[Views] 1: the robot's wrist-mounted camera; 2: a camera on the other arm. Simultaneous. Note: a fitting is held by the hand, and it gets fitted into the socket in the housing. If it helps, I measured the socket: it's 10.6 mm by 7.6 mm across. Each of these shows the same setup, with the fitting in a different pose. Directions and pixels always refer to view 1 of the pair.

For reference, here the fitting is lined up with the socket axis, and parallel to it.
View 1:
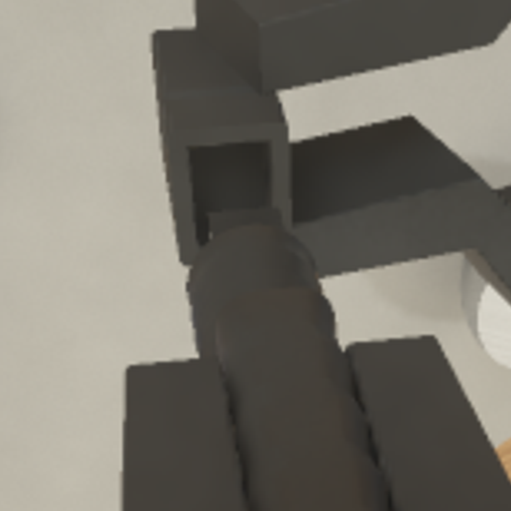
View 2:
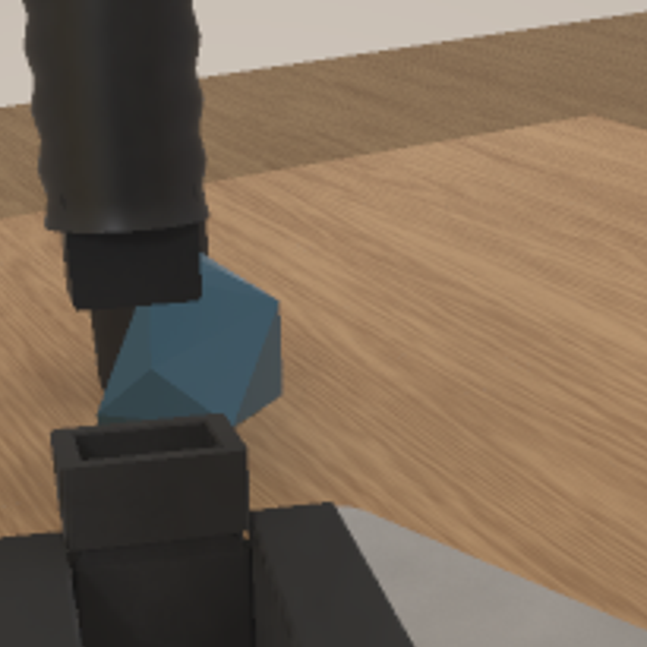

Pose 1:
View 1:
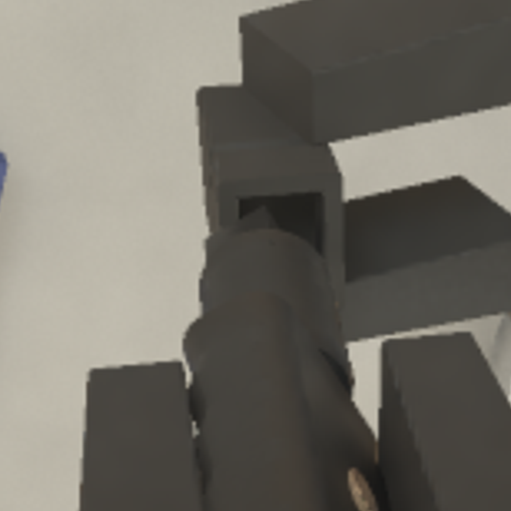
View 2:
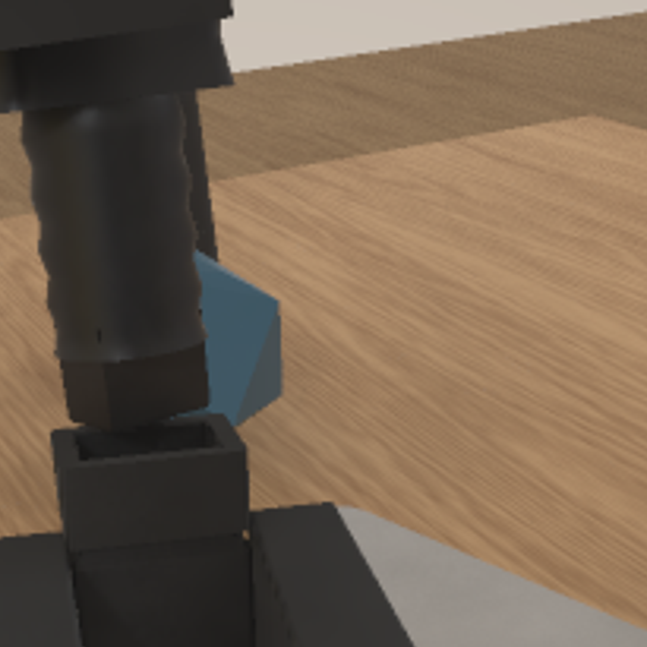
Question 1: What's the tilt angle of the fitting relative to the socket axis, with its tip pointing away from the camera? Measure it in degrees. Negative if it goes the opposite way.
-2
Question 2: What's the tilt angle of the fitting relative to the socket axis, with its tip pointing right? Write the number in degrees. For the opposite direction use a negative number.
2
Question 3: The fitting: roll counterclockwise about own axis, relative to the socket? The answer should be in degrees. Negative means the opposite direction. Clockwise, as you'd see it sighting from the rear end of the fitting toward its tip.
27
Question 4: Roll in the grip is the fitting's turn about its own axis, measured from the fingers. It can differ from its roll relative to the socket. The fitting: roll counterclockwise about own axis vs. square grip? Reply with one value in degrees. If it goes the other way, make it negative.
27
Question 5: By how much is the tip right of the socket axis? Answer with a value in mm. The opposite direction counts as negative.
-2.3

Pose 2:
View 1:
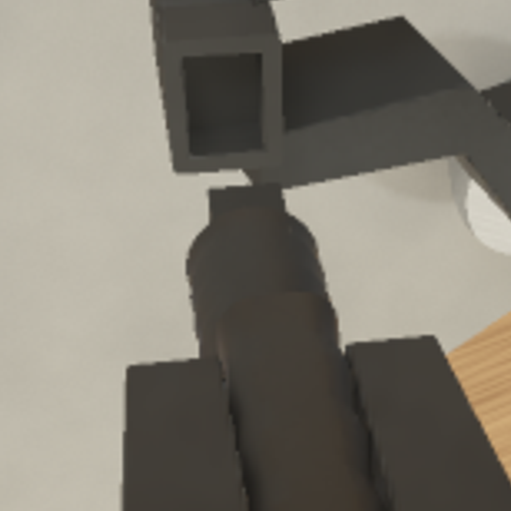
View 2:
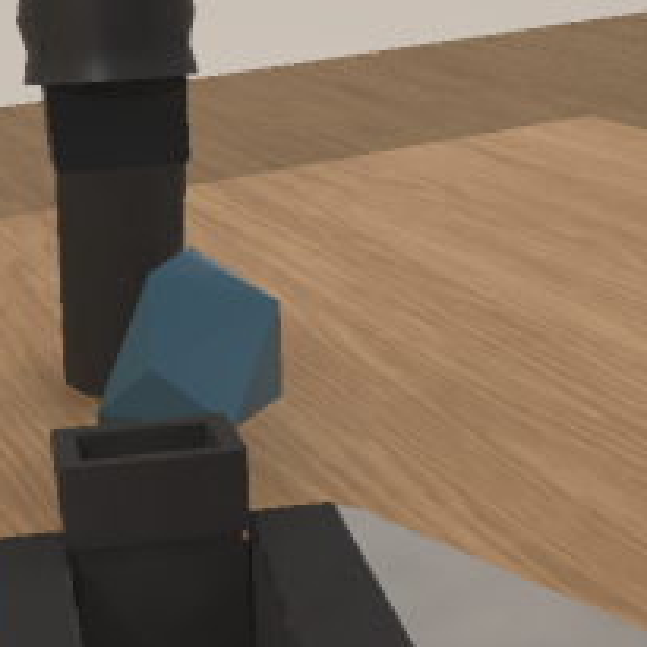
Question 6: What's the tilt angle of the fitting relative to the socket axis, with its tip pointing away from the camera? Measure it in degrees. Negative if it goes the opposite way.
0
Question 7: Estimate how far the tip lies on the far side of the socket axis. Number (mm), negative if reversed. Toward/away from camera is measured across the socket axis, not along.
0.1
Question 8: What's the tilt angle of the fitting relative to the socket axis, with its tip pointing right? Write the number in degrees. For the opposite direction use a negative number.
0
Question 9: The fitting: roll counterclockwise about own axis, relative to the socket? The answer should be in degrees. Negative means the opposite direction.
0
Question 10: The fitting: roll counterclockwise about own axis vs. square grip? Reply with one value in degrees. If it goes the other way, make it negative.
0
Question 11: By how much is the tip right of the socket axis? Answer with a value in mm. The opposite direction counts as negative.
-0.4

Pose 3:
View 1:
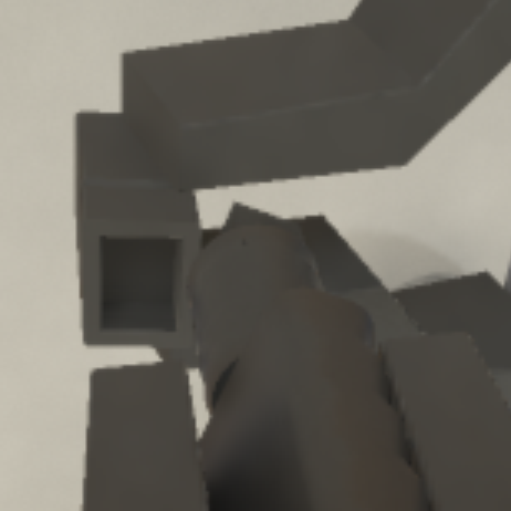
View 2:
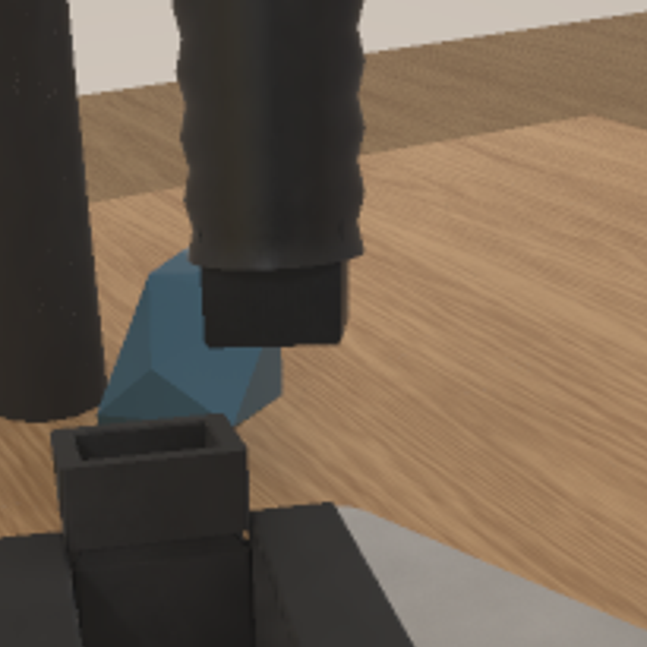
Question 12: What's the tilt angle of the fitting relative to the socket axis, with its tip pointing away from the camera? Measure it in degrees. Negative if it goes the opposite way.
0
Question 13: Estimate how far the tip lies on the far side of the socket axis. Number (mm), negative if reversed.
-7.1
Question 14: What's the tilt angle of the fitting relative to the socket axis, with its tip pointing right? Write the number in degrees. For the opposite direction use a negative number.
0
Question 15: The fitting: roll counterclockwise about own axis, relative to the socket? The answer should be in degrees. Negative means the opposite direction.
-19
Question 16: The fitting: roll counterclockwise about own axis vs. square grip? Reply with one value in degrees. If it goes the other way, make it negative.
-26
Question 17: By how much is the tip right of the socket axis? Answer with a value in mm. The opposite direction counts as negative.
10.4
